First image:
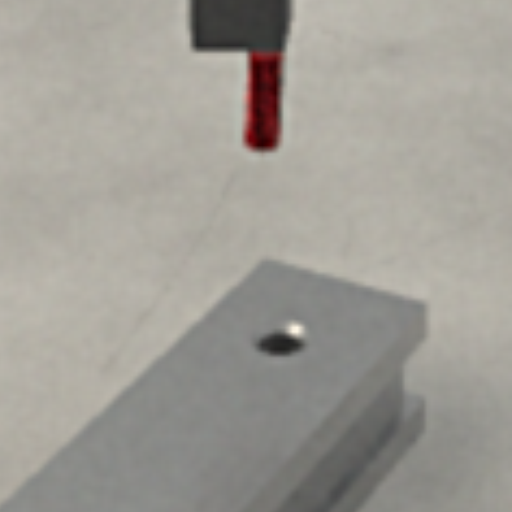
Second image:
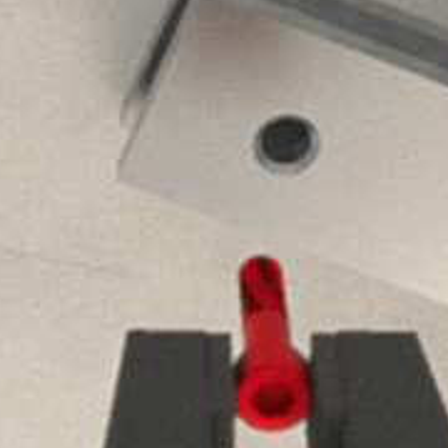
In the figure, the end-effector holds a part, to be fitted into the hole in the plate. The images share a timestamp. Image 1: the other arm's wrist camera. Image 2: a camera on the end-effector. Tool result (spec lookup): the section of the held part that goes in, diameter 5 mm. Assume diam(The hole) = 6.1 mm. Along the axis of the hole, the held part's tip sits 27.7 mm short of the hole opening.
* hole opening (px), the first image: (280,338)
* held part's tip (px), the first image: (261,144)
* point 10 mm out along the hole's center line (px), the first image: (279,276)
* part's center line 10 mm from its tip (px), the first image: (265,76)
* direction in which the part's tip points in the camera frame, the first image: [-0.05, 0.91, 0.40]
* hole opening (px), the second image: (286,145)
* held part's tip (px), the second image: (260,274)
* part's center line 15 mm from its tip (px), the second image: (266,337)
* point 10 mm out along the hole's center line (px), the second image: (291,181)
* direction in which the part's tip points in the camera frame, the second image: [0.10, -0.49, 0.87]
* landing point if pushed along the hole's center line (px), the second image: (250,164)
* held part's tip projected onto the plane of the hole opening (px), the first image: (266,320)

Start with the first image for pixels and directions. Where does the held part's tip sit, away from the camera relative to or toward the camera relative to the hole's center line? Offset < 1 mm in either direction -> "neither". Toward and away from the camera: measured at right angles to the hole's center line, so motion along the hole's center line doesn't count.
away

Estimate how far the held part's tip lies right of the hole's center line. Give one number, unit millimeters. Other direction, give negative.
-2

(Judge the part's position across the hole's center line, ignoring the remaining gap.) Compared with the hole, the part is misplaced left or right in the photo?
Left

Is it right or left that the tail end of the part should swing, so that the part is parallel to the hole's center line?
left

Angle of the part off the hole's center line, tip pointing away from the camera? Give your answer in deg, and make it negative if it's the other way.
+0.3

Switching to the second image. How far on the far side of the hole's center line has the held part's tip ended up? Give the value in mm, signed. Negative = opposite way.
+2

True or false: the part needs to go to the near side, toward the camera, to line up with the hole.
True
